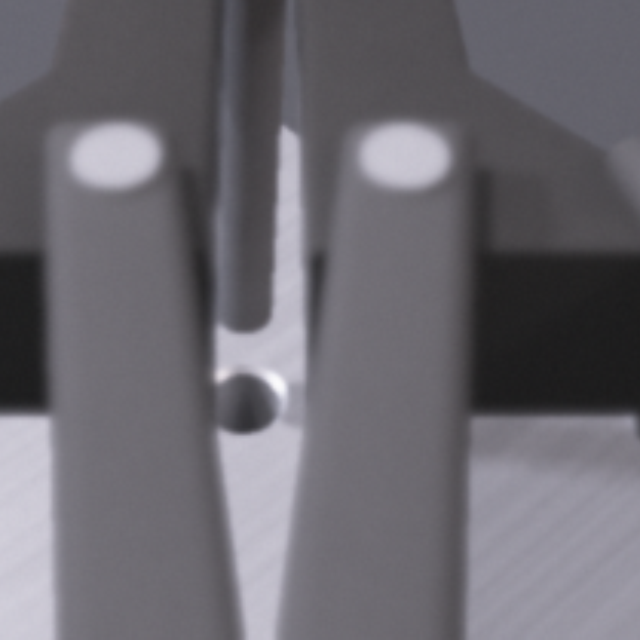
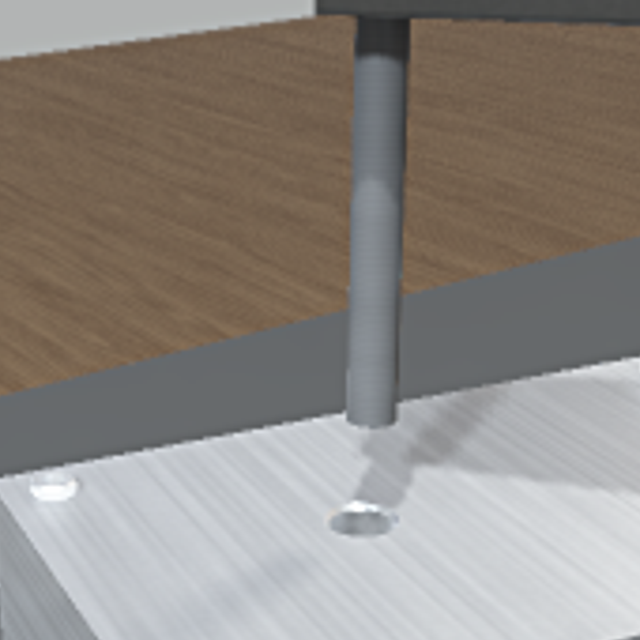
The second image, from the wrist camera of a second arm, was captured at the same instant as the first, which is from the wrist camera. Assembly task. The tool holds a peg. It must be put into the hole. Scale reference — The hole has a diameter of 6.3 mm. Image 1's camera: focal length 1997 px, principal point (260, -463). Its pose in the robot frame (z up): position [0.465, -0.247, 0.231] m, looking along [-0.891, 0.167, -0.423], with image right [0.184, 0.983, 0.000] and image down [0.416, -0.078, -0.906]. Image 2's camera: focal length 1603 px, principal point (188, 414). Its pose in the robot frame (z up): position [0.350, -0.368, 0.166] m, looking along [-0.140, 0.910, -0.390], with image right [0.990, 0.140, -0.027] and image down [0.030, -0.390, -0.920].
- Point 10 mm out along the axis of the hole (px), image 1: (243, 311)
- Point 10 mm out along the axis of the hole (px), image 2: (363, 425)
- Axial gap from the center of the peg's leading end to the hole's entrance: 10.8 mm
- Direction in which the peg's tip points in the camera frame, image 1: [-0.03, 0.90, 0.42]
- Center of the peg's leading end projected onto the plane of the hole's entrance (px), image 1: (244, 406)
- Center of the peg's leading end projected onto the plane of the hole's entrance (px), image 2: (369, 520)
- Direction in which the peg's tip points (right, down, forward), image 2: [0.02, 0.93, 0.36]
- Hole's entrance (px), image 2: (361, 519)

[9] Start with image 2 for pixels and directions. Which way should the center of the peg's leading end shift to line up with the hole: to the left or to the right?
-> Left

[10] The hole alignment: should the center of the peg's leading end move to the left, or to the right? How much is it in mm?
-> Left, 0.8 mm

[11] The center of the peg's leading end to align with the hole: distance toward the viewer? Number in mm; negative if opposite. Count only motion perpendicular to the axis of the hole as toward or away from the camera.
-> -0.1

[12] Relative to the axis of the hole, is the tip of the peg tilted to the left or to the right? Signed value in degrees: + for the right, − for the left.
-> 0

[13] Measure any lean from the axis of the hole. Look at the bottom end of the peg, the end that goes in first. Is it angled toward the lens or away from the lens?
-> toward
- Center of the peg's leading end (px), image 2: (371, 419)
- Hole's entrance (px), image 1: (243, 399)
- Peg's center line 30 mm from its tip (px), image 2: (380, 102)
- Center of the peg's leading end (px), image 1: (243, 311)
